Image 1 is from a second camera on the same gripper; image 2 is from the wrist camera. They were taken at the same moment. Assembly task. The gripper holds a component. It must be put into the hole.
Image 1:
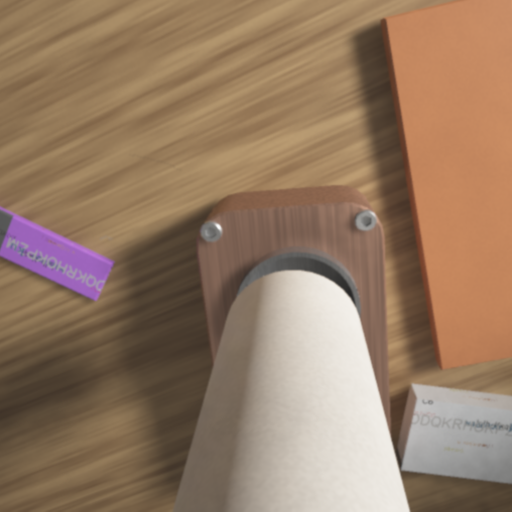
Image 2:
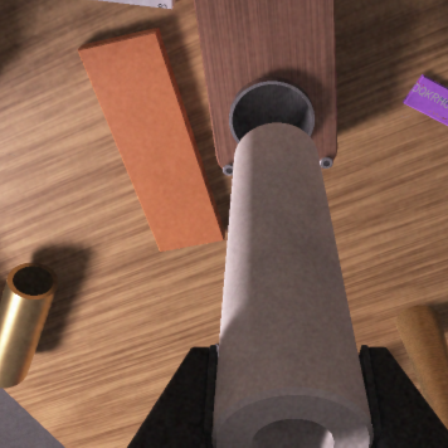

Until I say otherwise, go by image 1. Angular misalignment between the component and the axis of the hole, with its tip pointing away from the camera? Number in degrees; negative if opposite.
0.0
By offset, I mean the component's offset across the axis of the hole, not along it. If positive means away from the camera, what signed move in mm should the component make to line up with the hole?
+6 mm
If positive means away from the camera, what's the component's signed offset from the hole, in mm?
-6 mm
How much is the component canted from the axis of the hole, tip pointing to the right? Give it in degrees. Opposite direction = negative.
0.0
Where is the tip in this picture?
(292, 333)
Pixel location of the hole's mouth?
(297, 311)
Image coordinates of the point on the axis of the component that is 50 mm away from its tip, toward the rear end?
(291, 486)
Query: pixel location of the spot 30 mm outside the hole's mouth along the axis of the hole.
(298, 365)
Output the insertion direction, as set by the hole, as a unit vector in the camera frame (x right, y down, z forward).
[0.03, -0.27, 0.96]
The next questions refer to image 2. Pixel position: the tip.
(276, 160)
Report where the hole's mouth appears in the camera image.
(271, 121)
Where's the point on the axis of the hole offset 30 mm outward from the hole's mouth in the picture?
(273, 155)
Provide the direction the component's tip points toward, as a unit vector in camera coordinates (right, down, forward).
[0.00, -0.48, 0.88]
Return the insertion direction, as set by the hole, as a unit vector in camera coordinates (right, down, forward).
[0.00, -0.48, 0.88]
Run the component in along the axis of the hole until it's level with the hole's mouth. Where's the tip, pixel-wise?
(274, 132)
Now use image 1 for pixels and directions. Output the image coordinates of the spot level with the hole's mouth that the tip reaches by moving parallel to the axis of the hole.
(293, 293)
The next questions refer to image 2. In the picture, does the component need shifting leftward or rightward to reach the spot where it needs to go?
It needs shifting leftward.
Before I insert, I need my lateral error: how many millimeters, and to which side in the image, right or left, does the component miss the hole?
1 mm, right
